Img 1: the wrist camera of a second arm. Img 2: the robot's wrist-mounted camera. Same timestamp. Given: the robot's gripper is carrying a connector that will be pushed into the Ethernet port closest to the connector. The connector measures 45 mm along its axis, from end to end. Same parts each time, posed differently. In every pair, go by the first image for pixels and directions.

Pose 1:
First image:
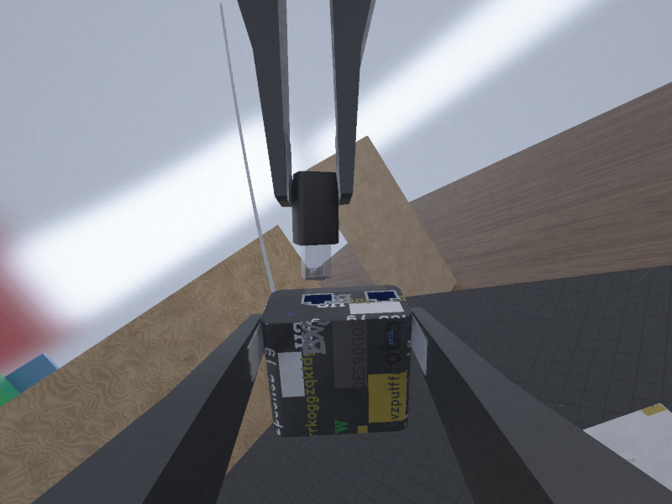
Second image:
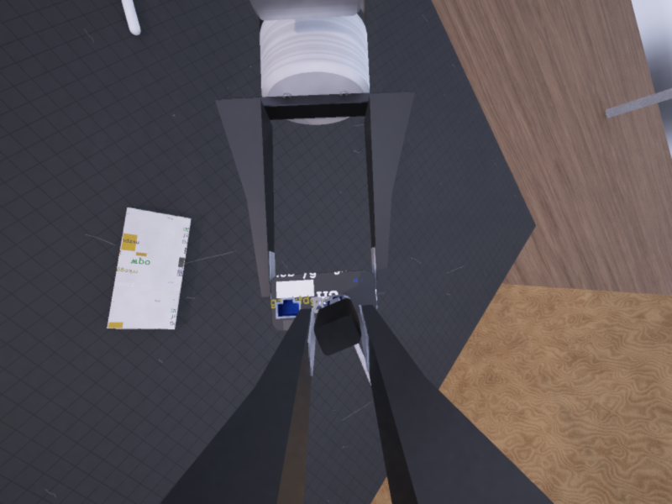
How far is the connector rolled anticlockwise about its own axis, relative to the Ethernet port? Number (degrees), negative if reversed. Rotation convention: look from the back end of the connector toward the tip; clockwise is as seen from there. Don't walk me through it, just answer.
20
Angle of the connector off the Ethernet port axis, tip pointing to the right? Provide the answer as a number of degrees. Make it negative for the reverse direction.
-2
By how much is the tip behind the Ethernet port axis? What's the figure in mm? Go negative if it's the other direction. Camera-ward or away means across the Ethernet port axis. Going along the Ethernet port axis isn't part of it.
0.0
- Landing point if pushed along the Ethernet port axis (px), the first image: (317, 298)

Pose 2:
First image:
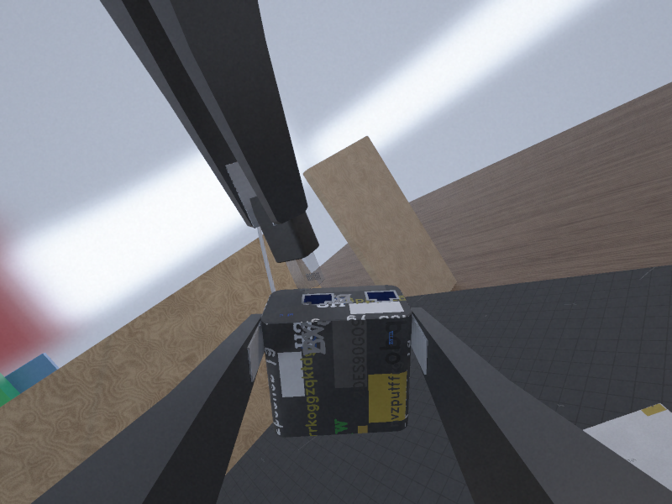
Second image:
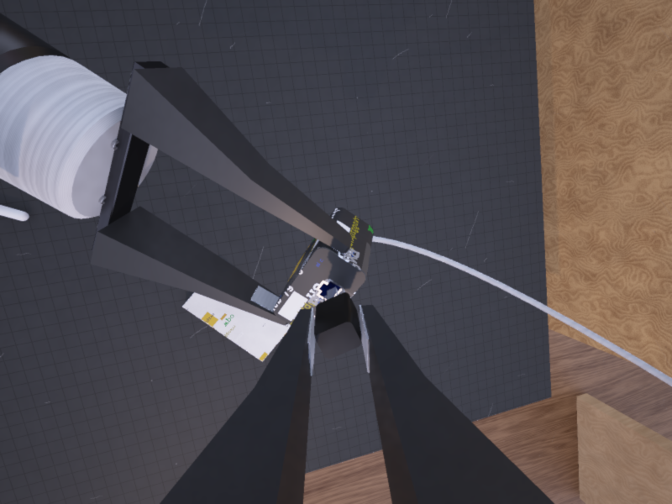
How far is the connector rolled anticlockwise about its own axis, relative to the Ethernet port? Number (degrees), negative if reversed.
-31
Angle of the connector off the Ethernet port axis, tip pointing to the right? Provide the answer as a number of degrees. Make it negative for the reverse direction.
19
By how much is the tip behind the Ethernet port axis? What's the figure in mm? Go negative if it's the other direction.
3.5
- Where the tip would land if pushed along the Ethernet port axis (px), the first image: (311, 295)

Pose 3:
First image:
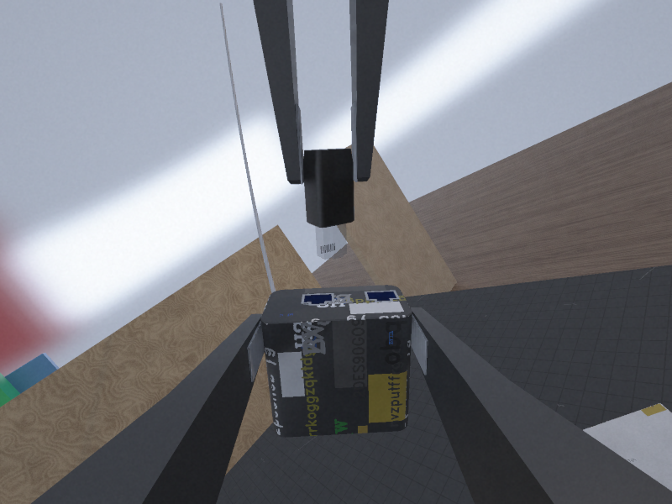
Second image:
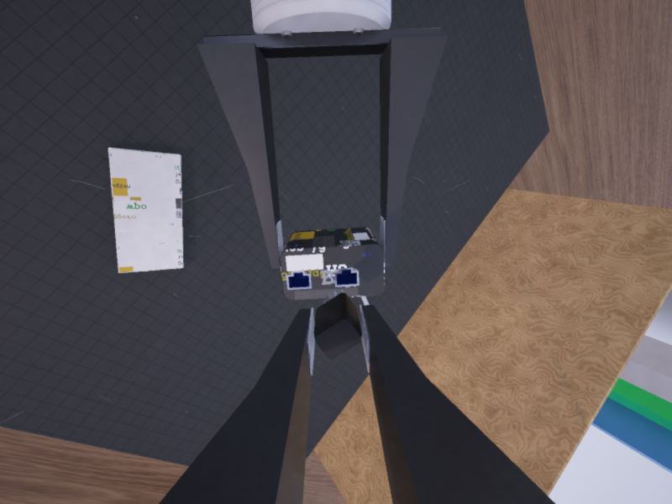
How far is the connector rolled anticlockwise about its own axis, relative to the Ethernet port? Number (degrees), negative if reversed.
31
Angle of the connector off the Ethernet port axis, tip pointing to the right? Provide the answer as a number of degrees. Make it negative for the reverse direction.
0
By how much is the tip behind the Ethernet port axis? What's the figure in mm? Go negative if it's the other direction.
4.8
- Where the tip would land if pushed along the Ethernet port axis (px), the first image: (333, 292)

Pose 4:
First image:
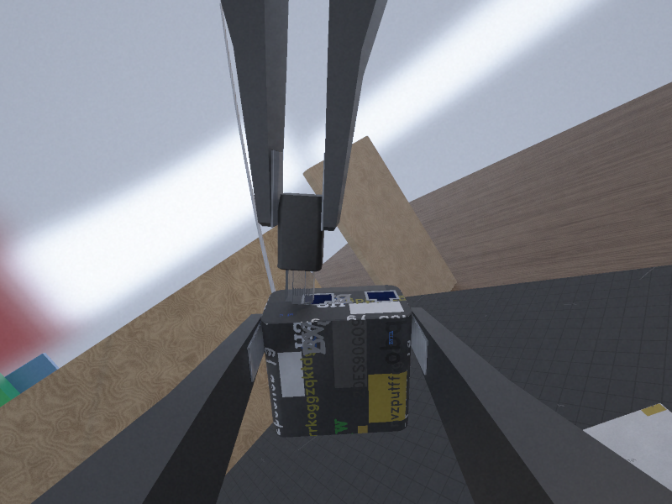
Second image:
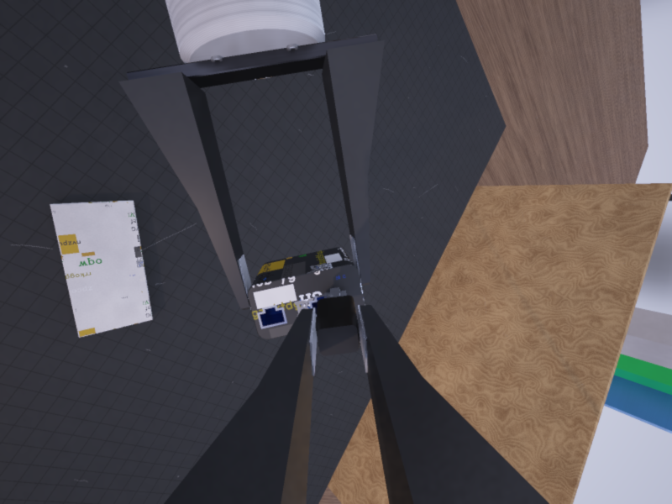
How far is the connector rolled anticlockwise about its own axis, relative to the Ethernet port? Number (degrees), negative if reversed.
-4
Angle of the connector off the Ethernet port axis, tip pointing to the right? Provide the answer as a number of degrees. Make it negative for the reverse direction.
-5
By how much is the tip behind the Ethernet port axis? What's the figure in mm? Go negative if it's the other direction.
-3.7
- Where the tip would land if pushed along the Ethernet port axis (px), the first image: (300, 303)

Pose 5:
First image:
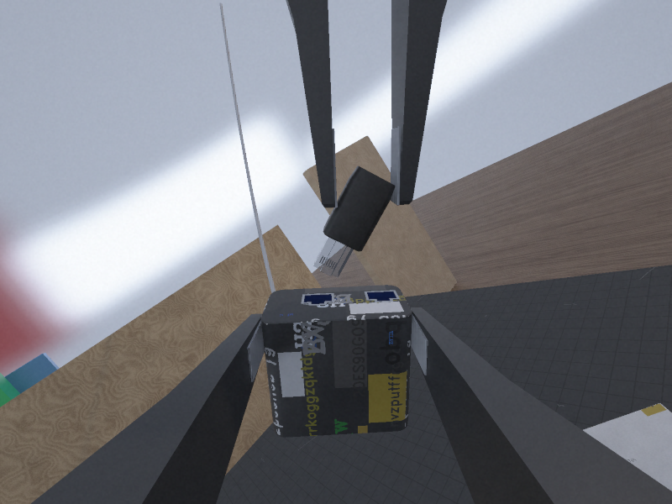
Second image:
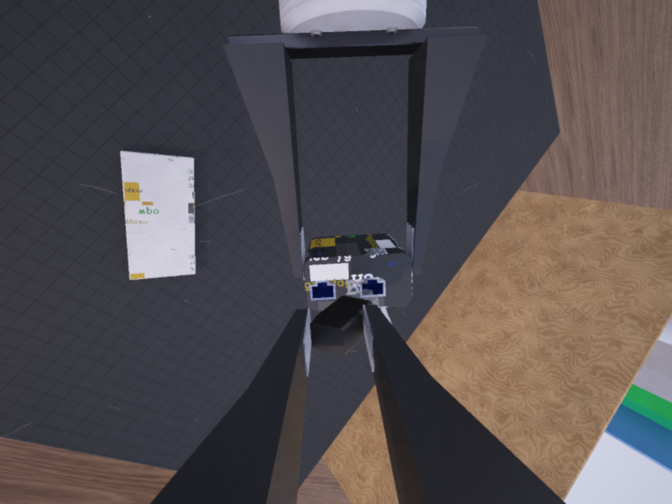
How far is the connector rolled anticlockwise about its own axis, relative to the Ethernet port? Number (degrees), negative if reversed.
-2
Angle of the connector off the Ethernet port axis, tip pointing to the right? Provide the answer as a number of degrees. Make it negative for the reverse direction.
-29
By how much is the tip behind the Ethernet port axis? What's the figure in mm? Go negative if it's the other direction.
0.1
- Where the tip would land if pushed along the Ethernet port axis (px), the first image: (327, 297)
